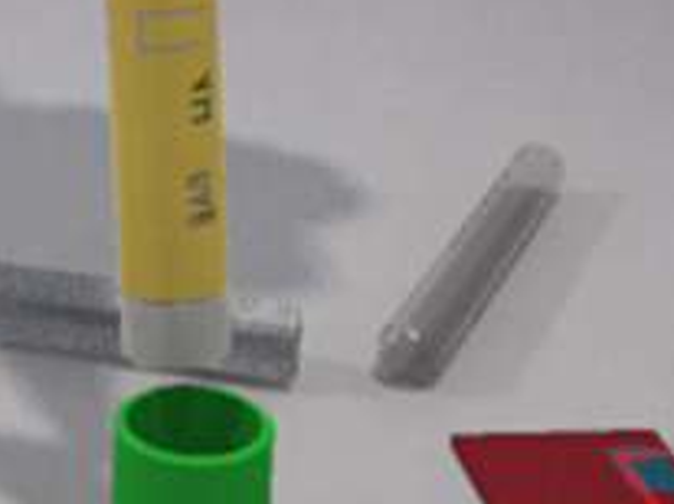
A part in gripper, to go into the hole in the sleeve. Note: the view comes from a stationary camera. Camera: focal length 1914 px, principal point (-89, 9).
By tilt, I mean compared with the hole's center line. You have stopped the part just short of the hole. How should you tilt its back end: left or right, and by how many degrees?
Right, 4°
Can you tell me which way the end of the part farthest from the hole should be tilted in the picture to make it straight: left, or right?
Right
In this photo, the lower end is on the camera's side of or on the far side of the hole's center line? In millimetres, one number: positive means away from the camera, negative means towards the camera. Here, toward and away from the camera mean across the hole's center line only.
14.1
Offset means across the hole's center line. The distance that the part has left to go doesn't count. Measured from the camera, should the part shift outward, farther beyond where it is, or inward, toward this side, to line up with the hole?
Inward
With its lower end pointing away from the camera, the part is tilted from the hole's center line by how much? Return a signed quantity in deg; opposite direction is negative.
-6
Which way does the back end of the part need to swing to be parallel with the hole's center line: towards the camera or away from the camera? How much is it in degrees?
towards, 6°
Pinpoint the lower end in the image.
(176, 355)
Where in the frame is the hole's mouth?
(193, 421)
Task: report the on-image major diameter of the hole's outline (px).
139 px
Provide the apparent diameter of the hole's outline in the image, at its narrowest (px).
69 px
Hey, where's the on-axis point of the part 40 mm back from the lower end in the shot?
(163, 68)
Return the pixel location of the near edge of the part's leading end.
(175, 373)
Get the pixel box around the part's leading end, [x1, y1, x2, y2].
[130, 337, 223, 373]
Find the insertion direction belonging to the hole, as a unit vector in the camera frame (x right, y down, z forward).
[0.01, 0.95, 0.30]
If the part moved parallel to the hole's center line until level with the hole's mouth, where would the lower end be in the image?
(176, 367)
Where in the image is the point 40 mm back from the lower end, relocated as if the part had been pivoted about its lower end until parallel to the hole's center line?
(185, 77)
